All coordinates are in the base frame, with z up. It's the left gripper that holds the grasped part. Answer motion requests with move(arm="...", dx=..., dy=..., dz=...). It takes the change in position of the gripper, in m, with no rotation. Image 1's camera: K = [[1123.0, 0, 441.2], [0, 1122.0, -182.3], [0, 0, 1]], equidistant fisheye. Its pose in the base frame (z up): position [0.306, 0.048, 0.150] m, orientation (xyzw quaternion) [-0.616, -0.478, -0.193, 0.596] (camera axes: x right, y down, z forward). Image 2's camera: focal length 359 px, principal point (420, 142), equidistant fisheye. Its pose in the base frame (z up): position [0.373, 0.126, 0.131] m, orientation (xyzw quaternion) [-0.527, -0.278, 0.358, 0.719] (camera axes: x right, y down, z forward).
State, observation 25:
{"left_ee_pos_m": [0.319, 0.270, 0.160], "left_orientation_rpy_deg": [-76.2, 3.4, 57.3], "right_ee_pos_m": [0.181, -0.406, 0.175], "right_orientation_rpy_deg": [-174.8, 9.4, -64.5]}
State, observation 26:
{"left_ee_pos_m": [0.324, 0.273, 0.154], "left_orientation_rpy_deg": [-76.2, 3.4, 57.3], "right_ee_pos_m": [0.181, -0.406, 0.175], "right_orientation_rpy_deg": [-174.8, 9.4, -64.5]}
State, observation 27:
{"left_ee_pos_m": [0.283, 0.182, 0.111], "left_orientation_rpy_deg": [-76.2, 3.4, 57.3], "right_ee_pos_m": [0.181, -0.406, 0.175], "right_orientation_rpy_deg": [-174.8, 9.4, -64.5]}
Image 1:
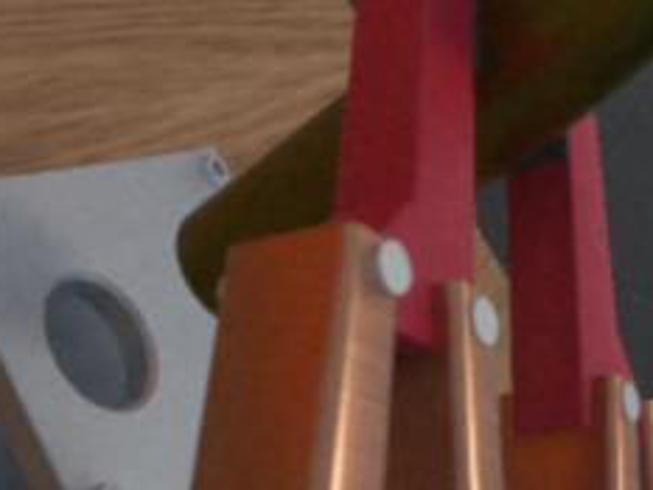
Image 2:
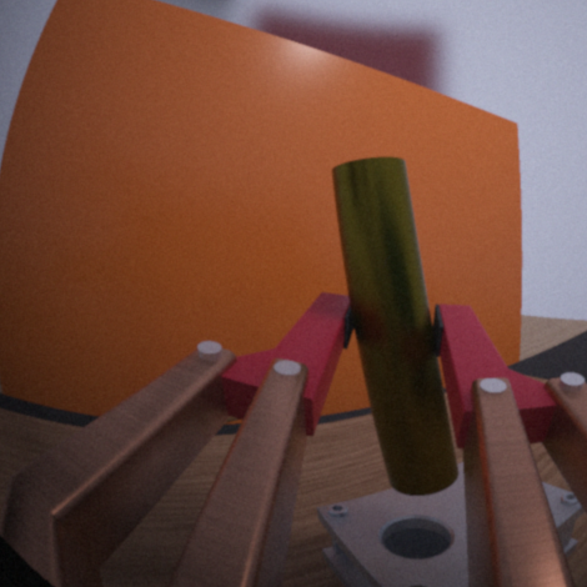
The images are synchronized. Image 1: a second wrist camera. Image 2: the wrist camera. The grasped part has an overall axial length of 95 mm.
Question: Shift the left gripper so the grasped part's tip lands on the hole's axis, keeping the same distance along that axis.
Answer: move(arm="left", dx=0.001, dy=-0.003, dz=0.000)

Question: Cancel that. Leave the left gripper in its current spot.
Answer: move(arm="left", dx=0.000, dy=0.000, dz=0.000)

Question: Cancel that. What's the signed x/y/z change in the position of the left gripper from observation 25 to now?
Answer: [-0.036, -0.088, -0.049]
